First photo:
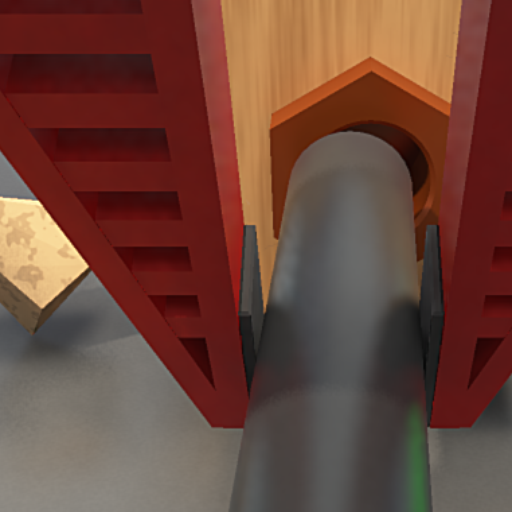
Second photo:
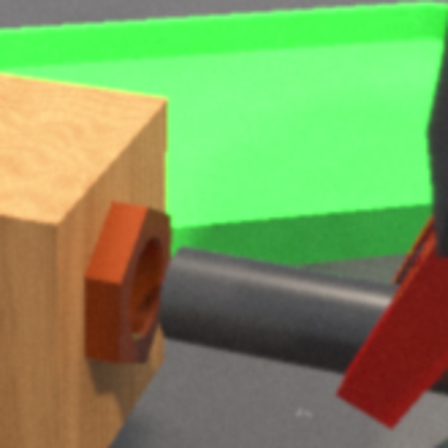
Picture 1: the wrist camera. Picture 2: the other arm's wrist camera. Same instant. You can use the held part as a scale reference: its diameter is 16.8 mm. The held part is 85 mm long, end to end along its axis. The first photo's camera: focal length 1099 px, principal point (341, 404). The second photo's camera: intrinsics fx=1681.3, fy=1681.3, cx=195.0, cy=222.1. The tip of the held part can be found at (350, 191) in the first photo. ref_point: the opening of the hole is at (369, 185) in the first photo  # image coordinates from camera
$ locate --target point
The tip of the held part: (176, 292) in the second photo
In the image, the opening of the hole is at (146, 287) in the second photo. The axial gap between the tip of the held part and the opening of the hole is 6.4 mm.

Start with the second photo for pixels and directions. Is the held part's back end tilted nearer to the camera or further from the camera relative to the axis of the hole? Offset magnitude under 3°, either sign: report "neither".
neither

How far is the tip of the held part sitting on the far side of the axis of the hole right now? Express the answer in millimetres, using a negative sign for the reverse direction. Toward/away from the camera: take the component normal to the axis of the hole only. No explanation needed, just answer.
-3.2
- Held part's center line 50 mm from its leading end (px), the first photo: (338, 387)
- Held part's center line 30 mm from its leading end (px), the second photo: (340, 324)
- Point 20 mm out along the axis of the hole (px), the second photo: (254, 306)
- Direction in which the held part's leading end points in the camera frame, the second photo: [-0.94, -0.17, 0.29]
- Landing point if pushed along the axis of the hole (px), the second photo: (141, 286)
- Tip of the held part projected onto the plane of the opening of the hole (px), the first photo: (349, 174)

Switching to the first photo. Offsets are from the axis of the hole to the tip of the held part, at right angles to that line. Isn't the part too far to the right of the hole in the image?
No
